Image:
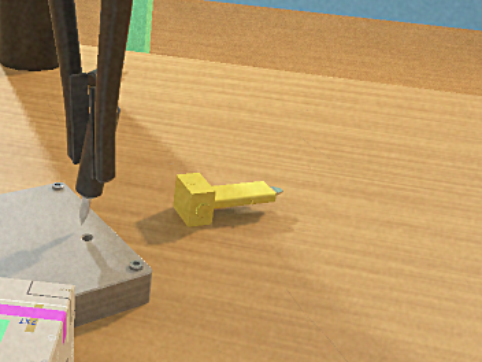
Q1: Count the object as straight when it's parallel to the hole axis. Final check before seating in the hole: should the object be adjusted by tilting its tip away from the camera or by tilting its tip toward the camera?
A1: It should be adjusted by tilting its tip 4.3° toward the camera.
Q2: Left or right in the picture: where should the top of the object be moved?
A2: Left
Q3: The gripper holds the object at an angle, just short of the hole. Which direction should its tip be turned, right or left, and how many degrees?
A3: Right, 8.8 degrees
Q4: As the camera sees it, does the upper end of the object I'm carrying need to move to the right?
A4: No
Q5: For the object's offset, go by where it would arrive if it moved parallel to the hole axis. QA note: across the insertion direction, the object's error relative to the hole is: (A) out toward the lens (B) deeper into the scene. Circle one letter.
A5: B
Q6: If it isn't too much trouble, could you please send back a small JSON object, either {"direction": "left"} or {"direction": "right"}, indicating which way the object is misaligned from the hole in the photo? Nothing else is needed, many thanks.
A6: {"direction": "left"}
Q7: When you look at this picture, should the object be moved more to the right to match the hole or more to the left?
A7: right
